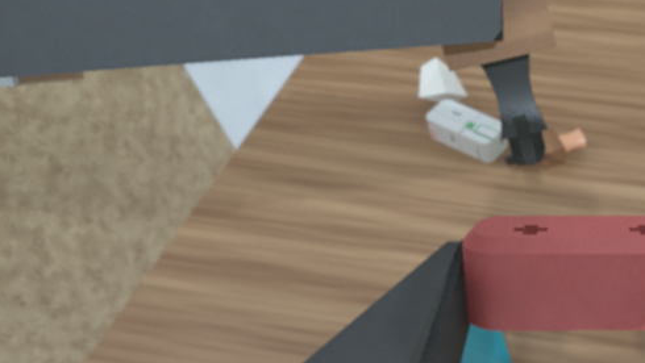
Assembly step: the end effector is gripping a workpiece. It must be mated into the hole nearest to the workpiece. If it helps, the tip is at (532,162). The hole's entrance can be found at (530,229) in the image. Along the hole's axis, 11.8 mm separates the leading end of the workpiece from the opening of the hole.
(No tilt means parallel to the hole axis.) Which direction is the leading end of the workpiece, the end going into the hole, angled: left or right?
right
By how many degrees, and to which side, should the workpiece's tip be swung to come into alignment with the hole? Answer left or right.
13 degrees, left
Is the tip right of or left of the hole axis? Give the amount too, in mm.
1 mm right
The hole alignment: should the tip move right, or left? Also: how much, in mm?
1 mm left
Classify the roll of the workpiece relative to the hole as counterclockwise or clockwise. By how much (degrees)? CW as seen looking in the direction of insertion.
2 degrees counterclockwise
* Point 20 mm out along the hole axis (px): (527,110)
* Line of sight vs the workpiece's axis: 80 degrees
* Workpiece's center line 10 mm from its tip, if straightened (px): (530,99)
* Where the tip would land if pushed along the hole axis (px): (533,232)
